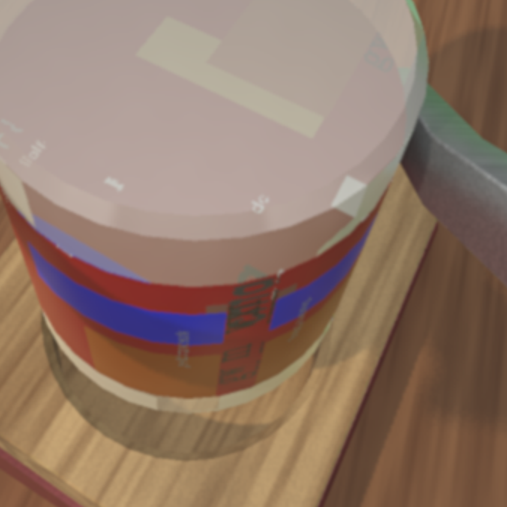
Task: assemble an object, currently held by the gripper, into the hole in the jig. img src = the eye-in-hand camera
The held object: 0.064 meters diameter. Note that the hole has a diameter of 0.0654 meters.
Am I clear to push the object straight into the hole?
Yes. It's lined up and straight, so push it straight in.
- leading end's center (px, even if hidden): (189, 254)
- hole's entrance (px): (187, 299)
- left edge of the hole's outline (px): (51, 295)
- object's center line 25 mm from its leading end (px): (190, 196)
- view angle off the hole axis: 21.9°

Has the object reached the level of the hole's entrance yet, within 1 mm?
no
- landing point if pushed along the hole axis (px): (187, 301)
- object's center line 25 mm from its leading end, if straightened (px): (191, 196)
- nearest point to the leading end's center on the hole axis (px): (189, 252)
